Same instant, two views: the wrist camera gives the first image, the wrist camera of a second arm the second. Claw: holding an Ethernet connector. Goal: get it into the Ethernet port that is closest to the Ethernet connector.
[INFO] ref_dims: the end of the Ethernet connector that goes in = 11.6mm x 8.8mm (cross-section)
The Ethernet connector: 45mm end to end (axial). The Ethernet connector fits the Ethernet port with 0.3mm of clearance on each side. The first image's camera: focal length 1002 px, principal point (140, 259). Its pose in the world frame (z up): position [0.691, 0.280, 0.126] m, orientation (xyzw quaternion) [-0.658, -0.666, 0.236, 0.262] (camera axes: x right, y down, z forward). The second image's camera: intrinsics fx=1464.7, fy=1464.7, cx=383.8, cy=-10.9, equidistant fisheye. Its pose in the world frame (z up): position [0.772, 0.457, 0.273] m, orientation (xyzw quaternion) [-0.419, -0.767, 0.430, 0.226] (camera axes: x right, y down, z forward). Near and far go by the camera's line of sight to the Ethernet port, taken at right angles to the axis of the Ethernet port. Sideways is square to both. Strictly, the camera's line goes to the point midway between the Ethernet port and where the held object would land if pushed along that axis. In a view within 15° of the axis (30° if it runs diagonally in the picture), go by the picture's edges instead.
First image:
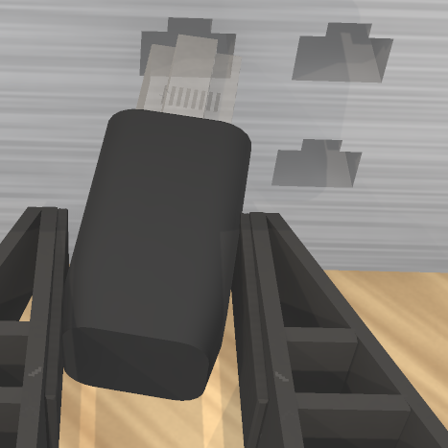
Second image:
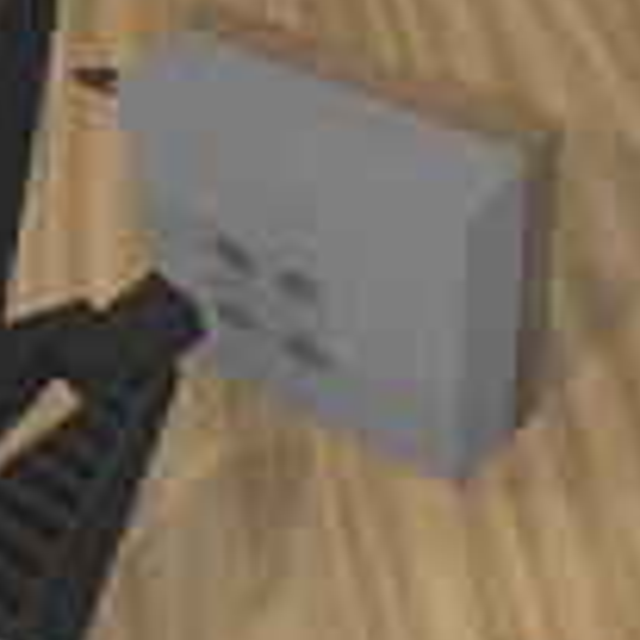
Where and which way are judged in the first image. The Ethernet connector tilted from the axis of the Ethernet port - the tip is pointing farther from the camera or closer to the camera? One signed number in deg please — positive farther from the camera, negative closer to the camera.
-4
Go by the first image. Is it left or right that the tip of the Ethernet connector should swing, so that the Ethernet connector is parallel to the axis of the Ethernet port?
Left
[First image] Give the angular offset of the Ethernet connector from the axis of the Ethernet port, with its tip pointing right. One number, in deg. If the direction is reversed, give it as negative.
10
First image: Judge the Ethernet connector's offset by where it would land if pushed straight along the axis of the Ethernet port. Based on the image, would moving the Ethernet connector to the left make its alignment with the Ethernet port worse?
No
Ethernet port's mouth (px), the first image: (187, 55)
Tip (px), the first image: (195, 68)
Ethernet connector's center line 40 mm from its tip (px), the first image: (143, 321)
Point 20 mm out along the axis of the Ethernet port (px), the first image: (192, 159)
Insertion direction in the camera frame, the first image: [0.00, -0.75, 0.66]
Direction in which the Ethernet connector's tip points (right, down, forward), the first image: [0.17, -0.79, 0.59]
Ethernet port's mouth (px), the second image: (230, 259)
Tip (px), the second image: (227, 267)
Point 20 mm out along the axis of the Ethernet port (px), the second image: (175, 309)
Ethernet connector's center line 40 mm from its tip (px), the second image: (94, 367)
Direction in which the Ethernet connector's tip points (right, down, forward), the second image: [0.68, -0.46, 0.57]
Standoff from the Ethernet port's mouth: 2 mm
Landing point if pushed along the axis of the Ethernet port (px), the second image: (233, 261)
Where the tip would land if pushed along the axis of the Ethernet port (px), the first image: (194, 56)
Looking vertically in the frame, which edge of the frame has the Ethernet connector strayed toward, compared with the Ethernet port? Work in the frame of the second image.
The bottom edge
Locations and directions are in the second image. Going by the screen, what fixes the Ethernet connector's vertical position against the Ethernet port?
Bring it higher
